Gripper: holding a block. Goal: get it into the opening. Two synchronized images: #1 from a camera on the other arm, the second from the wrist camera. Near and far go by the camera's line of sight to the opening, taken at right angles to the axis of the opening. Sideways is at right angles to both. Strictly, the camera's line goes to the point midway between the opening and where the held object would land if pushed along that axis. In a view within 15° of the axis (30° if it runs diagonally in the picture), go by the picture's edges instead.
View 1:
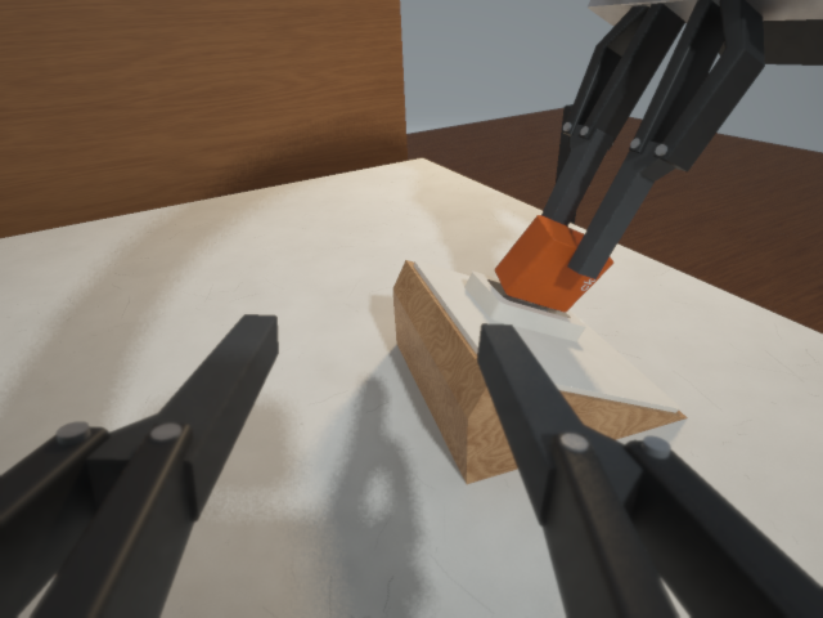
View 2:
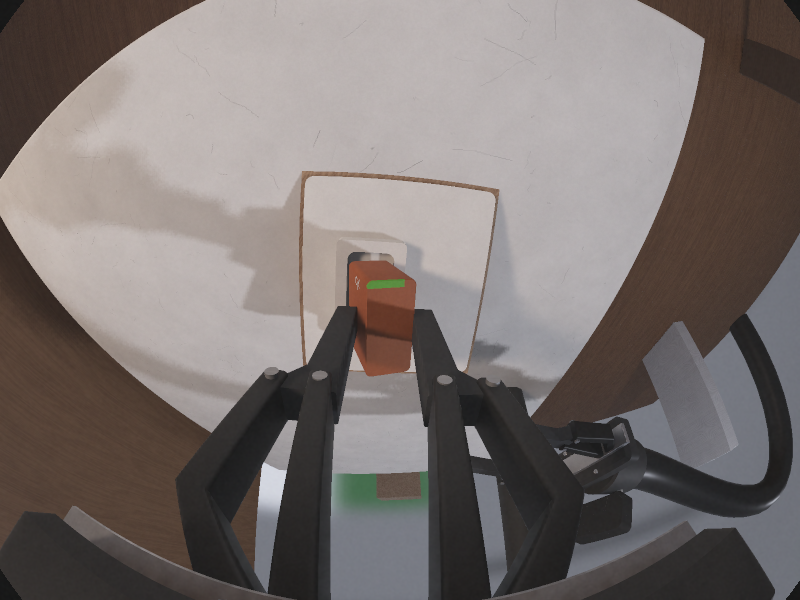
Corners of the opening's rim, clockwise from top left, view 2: [347, 251], [395, 254], [388, 336], [345, 334]
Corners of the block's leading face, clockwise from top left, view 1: [493, 268], [551, 287], [567, 313], [506, 295]
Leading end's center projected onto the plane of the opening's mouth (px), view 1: [526, 298]
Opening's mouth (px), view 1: [529, 298]
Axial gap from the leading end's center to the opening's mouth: 4.6 mm
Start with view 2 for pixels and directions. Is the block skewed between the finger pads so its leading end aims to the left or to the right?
Left
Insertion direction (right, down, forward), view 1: [-0.40, 0.84, 0.36]
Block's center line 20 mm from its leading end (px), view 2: [378, 315]
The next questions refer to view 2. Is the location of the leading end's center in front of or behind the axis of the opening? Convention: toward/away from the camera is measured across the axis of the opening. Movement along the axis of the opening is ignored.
Behind
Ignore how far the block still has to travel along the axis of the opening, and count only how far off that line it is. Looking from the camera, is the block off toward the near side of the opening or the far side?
Far side
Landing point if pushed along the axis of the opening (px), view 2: [368, 298]
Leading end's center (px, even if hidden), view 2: [368, 301]
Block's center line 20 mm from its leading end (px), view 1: [553, 265]
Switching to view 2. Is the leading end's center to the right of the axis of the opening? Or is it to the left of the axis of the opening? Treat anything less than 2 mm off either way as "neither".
neither
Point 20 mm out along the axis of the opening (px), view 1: [546, 268]
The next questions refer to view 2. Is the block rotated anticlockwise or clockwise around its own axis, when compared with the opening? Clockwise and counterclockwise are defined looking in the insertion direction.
Anticlockwise
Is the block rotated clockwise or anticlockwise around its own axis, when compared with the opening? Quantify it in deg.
2° anticlockwise
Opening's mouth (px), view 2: [368, 296]
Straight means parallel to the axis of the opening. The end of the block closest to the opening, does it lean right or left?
It leans left.
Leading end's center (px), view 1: [530, 291]
